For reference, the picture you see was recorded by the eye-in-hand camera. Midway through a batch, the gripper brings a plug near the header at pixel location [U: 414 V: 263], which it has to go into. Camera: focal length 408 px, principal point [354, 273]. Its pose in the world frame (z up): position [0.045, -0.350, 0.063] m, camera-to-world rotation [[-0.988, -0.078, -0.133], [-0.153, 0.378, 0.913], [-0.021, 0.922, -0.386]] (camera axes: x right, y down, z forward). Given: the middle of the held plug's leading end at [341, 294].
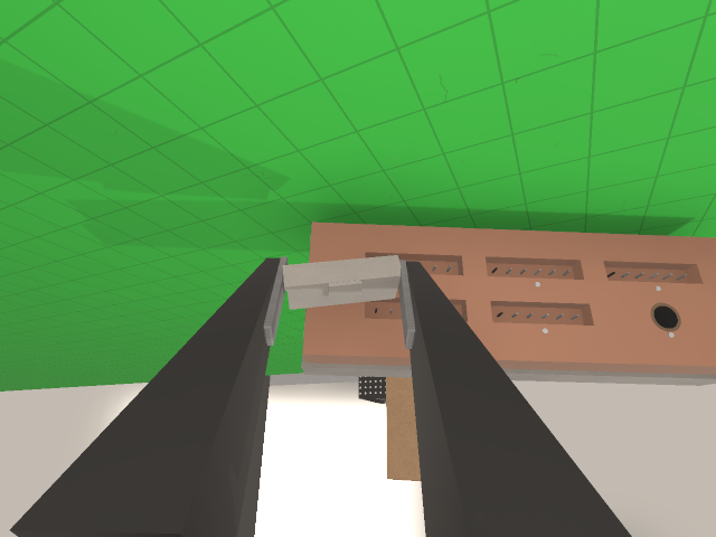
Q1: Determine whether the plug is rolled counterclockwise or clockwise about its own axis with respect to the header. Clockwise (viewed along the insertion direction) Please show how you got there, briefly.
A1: Across its leading end, its midline runs from [288, 300] to [392, 289]
Matched to the header, that would run from [289, 292] to [393, 296]
So it's rolled about 10° counterclockwise
So: counterclockwise
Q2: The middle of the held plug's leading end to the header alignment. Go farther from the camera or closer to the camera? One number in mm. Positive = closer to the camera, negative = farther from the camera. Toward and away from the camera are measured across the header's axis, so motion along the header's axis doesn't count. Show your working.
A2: Leading end at [341, 294], header at [414, 263]
Gap along the axis ≈ 4.7 mm
Pushed straight in, it lands at [341, 298]
Its miss has a component of 52.2 px closer to the camera
Scale that way ≈ 2.36 px/mm
Offset = 52.2 / 2.36 = 22.1 mm
So: -22.1
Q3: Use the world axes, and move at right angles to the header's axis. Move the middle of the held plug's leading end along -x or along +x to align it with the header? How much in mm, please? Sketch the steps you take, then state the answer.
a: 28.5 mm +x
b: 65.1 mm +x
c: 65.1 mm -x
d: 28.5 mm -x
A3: Move right ≈ 24.1 mm, along [-0.97, -0.11, 0.23]
Move farther from the camera ≈ 22.1 mm, along [-0.23, -0.03, -0.97]
x: 24.1 × -0.97 + 22.1 × -0.23 = -28.5 mm
So: d
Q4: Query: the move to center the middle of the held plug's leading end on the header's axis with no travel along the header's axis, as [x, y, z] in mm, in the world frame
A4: [-28.4, -3.3, -15.9]
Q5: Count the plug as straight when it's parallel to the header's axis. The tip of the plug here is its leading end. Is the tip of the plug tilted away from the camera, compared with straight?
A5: No
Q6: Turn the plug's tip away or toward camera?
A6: away
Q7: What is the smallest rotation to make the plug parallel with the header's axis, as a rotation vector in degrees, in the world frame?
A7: [-13, -1, 1]
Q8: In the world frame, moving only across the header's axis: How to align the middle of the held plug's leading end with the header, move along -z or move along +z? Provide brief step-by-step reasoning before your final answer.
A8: Move right ≈ 24.1 mm, along [-0.97, -0.11, 0.23]
Move farther from the camera ≈ 22.1 mm, along [-0.23, -0.03, -0.97]
z: 24.1 × 0.23 + 22.1 × -0.97 = -15.9 mm
So: -z
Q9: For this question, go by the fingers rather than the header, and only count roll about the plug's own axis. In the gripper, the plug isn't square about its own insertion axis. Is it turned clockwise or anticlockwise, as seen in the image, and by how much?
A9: anticlockwise, 10°
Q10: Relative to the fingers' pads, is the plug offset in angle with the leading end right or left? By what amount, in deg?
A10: 2° left
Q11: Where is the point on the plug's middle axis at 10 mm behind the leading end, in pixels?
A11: [342, 279]
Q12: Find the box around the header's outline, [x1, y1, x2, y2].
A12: [365, 252, 463, 275]
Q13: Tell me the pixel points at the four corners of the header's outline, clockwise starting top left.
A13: [365, 252], [461, 255], [463, 275], [365, 272]
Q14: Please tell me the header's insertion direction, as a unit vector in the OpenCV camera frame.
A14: [-0.04, 0.38, 0.92]
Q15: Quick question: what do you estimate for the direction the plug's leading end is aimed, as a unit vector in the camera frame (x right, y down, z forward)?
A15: [-0.06, 0.58, 0.81]
